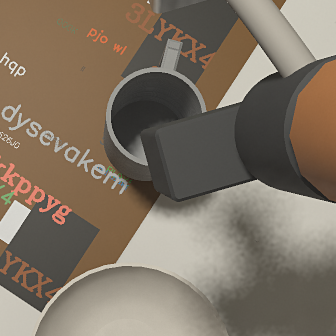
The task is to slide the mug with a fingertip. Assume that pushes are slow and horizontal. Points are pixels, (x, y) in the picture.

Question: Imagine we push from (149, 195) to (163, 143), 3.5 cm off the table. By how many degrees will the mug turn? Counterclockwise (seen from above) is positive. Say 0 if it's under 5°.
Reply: 19
